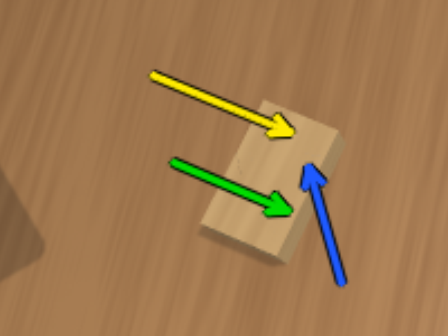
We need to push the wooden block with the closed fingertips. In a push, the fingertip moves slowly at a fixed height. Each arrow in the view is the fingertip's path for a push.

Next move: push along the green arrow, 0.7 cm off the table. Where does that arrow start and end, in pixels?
From [173, 162] to [287, 210]

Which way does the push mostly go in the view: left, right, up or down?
right

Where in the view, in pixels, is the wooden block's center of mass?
[275, 182]

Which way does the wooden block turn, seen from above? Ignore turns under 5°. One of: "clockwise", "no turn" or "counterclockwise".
counterclockwise
